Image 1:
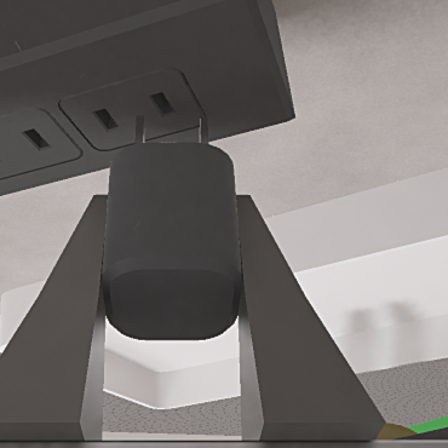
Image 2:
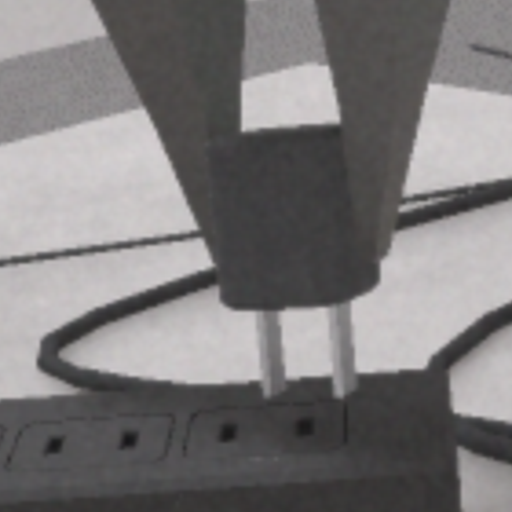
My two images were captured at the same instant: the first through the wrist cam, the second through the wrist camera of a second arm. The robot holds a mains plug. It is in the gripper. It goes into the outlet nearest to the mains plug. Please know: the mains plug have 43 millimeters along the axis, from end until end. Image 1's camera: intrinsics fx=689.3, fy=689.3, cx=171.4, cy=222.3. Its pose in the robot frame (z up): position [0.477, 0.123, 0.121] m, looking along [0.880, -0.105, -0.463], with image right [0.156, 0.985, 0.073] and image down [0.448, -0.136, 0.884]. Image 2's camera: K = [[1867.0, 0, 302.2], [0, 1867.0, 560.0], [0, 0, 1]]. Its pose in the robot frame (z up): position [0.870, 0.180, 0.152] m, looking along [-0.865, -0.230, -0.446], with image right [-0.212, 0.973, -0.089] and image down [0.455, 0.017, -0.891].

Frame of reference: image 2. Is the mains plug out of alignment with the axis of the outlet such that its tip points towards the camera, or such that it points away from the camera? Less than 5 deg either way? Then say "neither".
towards

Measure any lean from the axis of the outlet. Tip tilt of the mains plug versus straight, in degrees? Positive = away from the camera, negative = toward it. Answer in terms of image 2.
-11°

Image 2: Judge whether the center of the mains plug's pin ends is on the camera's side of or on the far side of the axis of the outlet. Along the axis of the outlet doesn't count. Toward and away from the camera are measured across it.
camera's side

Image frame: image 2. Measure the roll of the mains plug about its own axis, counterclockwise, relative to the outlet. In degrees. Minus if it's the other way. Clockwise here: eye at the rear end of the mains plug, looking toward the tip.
-20
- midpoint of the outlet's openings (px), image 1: (134, 112)
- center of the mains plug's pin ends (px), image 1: (171, 126)
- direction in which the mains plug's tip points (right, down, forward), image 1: [0.00, -0.79, 0.62]
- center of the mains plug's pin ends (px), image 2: (310, 395)
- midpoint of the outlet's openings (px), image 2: (266, 429)
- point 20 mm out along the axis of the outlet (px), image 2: (254, 315)
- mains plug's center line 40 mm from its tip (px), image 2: (288, 147)
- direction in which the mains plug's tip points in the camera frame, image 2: [0.09, 0.96, 0.26]
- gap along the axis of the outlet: 5.6 mm
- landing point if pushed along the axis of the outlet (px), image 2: (313, 426)
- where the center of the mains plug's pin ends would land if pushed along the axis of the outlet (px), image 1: (169, 103)
